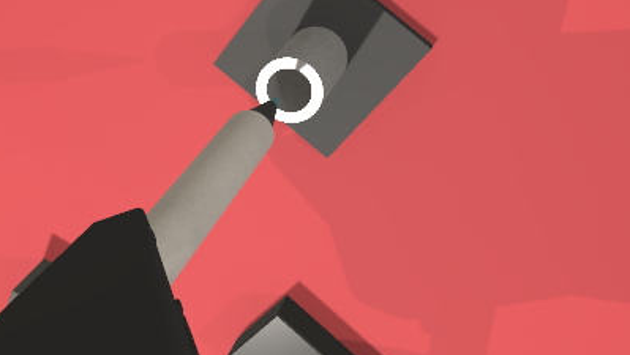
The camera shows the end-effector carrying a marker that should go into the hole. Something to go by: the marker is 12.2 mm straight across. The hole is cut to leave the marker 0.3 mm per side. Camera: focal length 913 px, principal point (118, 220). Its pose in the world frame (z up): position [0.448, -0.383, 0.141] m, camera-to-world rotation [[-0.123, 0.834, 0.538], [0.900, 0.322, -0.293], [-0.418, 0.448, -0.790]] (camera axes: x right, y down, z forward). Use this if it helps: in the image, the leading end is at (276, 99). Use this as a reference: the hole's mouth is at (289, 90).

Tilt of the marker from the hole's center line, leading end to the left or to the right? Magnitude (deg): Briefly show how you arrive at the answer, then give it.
Leading end at (276, 99)
50 mm back along its center line: (215, 176)
If it were straight, that would be at (213, 176)
The difference has a component of 1.9 px to the right
At about 4.33 px/mm, that's 1.9 / 4.33 = 0.4 mm
Its rear end leans asin(0.4 / 50) = 0° that way
=> 0 deg
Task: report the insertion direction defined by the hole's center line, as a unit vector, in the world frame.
[0.00, 0.00, -1.00]
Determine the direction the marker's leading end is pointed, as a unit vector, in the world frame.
[0.00, -0.01, -1.00]
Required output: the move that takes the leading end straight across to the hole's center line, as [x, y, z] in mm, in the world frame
[0.4, 1.0, 0.0]
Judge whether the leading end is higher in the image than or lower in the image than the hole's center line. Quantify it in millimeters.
0.5 mm higher
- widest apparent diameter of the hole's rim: 47 px
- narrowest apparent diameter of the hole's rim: 43 px
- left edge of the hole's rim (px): (266, 87)
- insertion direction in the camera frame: [0.42, -0.45, 0.79]
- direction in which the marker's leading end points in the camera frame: [0.41, -0.45, 0.79]
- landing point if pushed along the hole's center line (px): (285, 88)
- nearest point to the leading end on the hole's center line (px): (280, 101)
